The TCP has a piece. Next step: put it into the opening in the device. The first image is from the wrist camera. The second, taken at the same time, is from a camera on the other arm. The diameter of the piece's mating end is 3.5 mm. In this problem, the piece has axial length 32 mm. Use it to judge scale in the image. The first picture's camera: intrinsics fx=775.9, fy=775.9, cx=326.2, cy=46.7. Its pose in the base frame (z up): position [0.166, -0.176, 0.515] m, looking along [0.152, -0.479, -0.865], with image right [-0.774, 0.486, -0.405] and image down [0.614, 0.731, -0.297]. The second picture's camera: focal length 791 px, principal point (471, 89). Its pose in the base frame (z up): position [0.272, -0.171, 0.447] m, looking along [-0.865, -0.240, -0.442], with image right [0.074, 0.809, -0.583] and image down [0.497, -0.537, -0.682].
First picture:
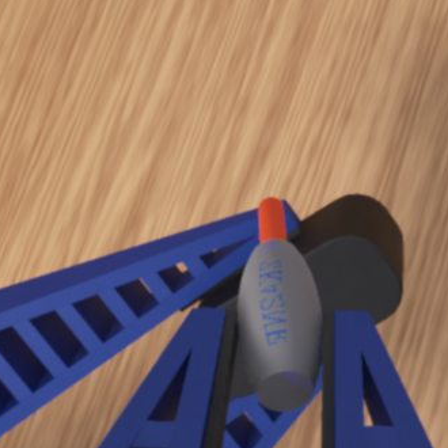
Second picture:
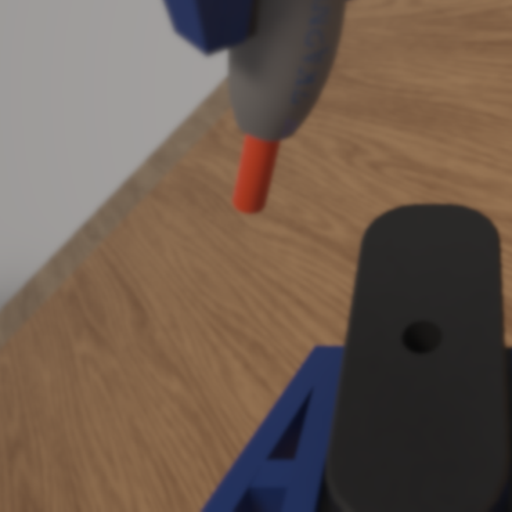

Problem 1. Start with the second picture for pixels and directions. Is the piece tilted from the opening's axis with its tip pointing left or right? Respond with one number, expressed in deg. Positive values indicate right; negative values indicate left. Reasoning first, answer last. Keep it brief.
Tip at (249, 203)
20 mm back along its center line: (283, 44)
If it were straight, that would be at (214, 41)
The difference has a component of 67.6 px right
At about 11.12 px/mm, that's 67.6 / 11.12 = 6.1 mm
Its tail end leans asin(6.1 / 20) = 18° that way, so its tip points left
Answer: -18

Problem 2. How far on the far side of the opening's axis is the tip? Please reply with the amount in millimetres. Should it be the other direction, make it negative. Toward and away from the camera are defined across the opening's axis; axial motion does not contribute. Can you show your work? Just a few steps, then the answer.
The second picture: tip at (249, 203), opening at (422, 336)
The first picture: tip at (270, 206), opening at (285, 321)
Let g be the gap along the axis, d the offset away from the second picture's camera, and s the offset to the right in the second picture
s ≈ -15.2 mm
In the second picture it looks 14.9 mm out along the axis: 0.62 g + 0.77 d + 0.12 s = 14.9
In the first picture it looks -14.3 mm out along the axis: 0.56 g - 0.74 d + 0.37 s = -14.3
Solving: g = 6.4 mm, d = 16.6 mm
Answer: 16.6

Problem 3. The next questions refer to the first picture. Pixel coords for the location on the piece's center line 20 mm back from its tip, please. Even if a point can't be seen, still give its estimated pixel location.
(278, 309)

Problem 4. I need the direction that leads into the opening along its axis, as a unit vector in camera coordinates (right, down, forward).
[0.11, -0.23, 0.97]

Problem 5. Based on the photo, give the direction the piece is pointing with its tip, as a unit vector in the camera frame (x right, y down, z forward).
[-0.11, -0.43, 0.89]

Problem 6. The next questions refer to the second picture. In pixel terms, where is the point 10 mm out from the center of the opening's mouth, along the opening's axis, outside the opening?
(418, 265)

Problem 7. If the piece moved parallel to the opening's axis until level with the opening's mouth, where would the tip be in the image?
(258, 246)

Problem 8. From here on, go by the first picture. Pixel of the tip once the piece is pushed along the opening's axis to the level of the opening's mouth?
(278, 188)
